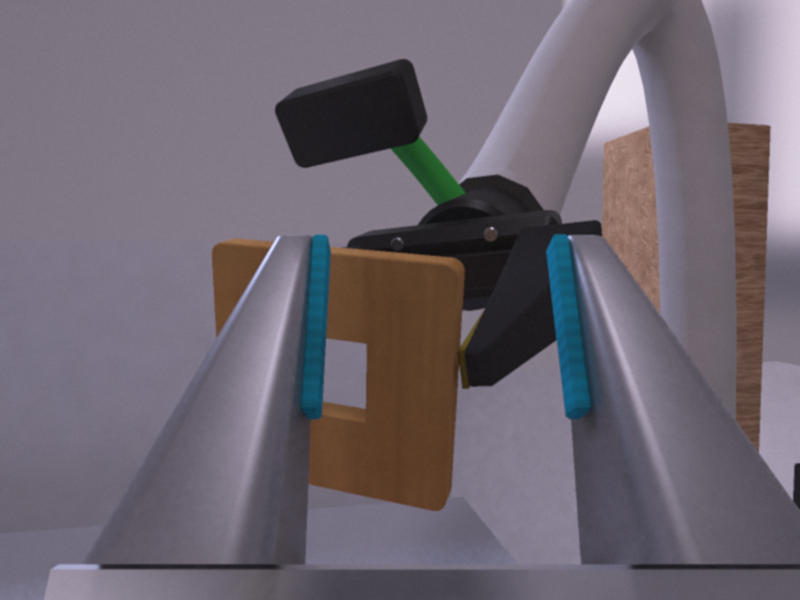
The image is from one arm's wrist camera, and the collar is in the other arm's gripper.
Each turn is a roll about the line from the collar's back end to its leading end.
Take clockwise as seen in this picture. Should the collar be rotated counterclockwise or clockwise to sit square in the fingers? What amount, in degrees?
Counterclockwise, 11 degrees
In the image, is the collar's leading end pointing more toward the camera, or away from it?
Toward
